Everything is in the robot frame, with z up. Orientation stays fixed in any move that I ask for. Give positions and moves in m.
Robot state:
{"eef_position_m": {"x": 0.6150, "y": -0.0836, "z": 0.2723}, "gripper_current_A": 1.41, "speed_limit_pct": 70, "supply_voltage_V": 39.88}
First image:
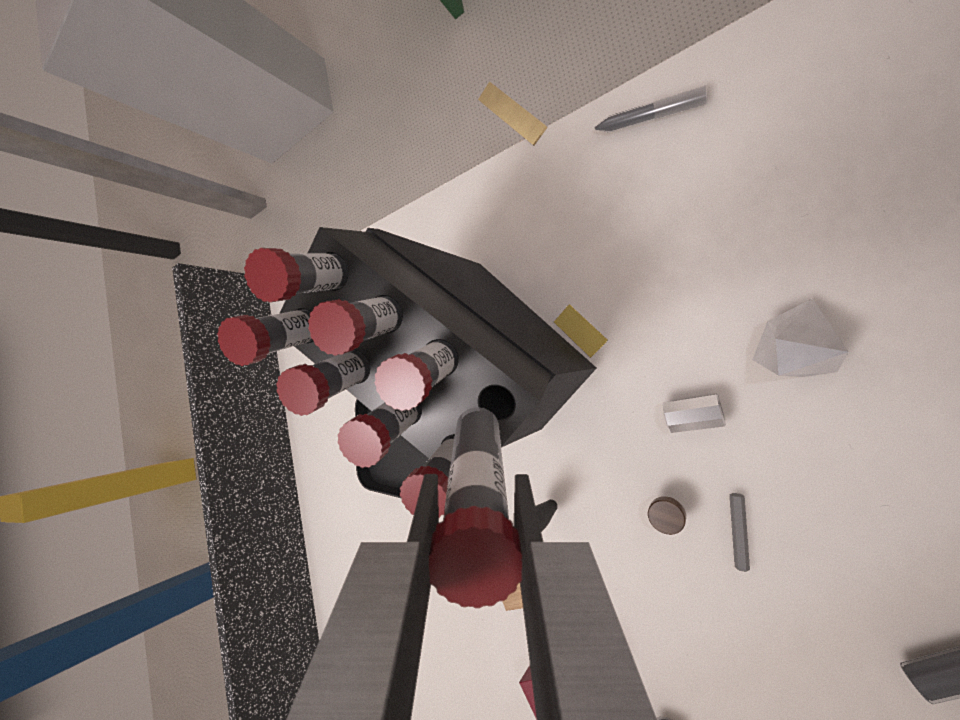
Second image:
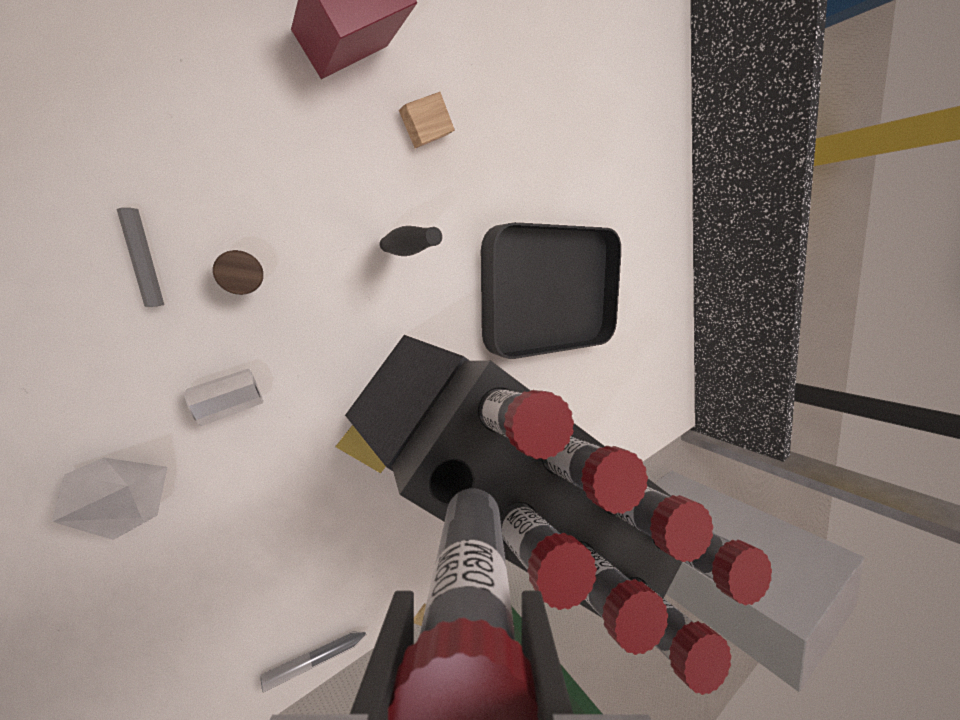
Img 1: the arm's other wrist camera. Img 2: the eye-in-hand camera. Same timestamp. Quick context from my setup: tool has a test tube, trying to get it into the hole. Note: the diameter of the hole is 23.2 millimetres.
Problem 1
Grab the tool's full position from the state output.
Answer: {"x": 0.6150, "y": -0.0836, "z": 0.2723}
